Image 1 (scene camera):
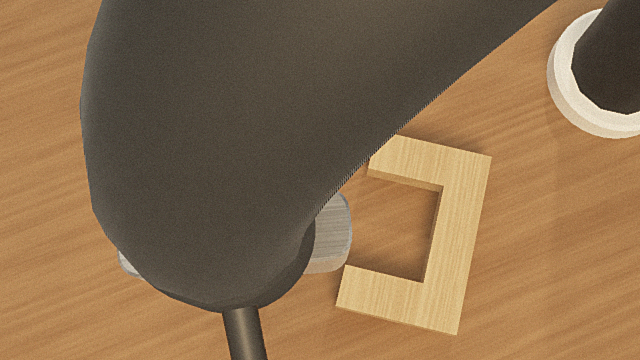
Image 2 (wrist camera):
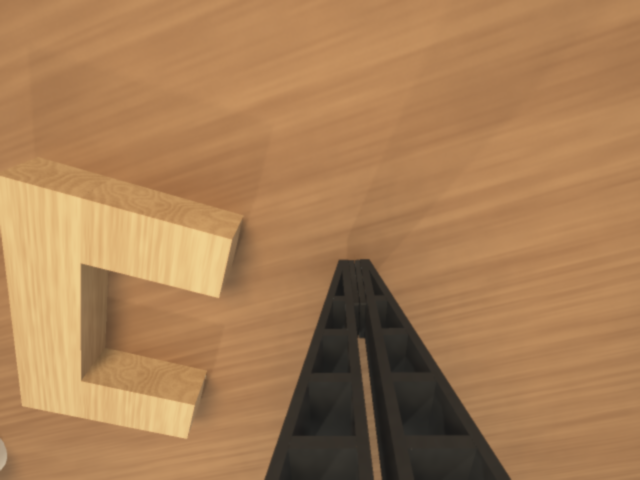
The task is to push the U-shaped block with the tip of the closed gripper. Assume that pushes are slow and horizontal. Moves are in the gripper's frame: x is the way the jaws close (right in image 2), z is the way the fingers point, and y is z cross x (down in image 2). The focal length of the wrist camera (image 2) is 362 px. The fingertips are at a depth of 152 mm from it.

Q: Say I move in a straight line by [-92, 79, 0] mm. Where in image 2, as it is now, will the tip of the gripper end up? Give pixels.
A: [177, 402]

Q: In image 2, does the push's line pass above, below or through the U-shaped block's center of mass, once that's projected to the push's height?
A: Below it

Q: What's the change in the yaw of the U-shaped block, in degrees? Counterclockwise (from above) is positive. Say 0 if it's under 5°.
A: -19
